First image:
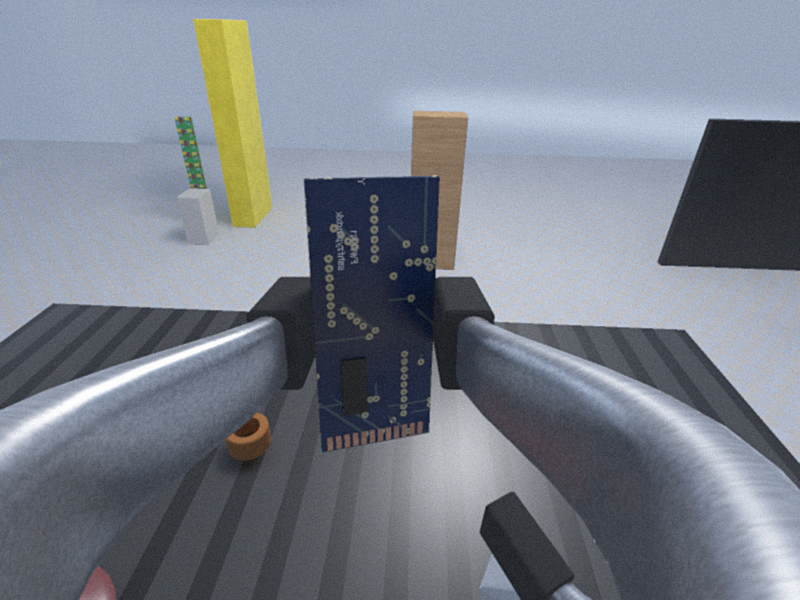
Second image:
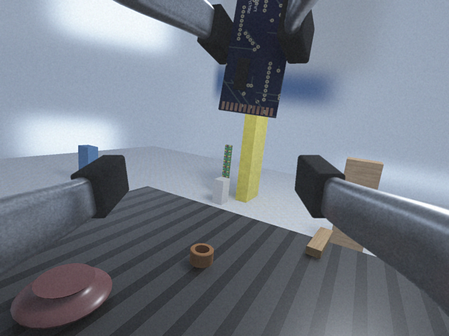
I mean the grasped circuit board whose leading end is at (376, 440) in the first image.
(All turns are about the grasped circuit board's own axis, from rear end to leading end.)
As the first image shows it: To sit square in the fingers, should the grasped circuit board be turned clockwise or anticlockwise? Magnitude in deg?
16 degrees clockwise
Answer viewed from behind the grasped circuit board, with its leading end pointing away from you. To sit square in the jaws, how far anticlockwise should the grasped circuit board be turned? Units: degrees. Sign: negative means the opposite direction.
-16
